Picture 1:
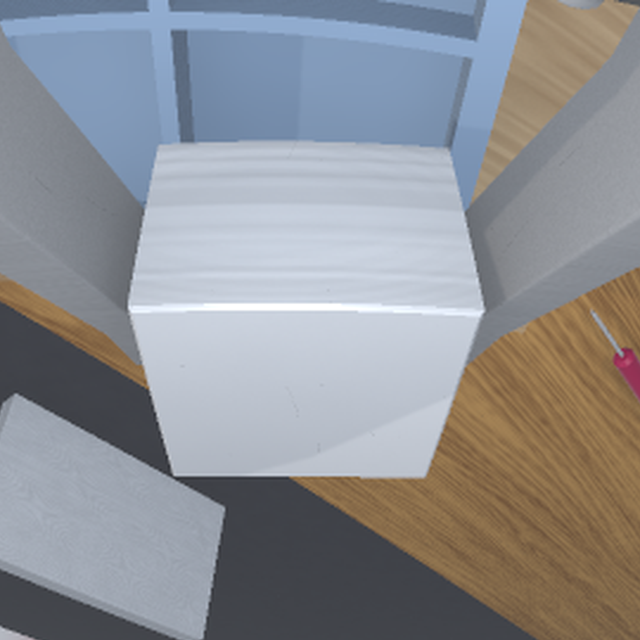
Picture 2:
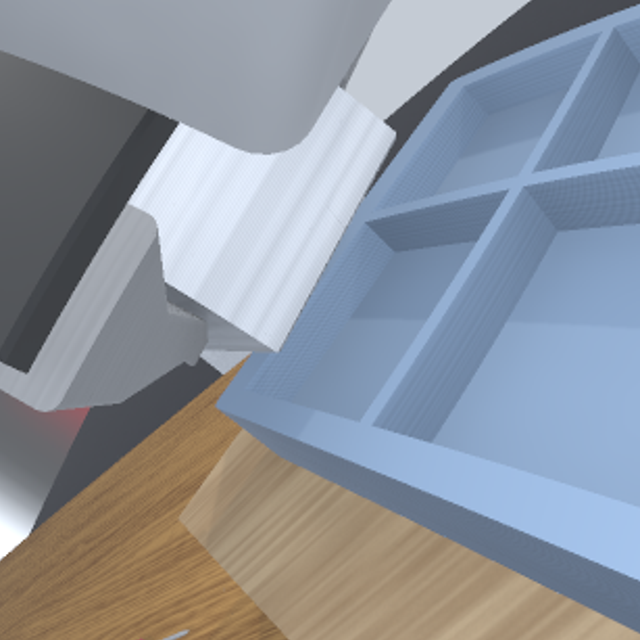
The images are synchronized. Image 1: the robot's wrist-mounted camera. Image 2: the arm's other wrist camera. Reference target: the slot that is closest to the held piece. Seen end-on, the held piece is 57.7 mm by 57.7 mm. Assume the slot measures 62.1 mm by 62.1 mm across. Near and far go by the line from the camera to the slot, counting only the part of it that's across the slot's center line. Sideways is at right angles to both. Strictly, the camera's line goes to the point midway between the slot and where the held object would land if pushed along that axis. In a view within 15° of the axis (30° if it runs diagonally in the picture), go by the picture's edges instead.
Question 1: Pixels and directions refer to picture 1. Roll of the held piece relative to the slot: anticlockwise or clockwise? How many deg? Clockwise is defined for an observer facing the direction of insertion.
Anticlockwise, 1°
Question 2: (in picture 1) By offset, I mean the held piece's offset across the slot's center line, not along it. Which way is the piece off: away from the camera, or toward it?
away
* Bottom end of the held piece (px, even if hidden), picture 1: (301, 240)
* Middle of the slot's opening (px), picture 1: (312, 151)
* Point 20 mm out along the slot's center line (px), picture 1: (303, 203)
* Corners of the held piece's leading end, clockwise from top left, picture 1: (163, 145), (444, 149), (407, 321), (190, 319)
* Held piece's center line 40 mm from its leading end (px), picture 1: (302, 380)
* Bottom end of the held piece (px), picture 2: (287, 252)
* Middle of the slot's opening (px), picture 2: (363, 298)
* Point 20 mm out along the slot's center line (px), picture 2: (304, 243)
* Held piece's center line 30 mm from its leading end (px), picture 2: (186, 185)
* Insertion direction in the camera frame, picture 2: [0.75, 0.56, 0.35]
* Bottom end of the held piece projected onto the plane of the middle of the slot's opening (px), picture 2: (339, 300)
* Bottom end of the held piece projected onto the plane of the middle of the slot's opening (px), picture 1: (309, 191)
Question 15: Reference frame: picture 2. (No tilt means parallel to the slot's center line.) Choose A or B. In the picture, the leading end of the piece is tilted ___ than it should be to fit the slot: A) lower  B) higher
B
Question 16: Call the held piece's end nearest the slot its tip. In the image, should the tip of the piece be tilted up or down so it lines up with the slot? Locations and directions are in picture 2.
down
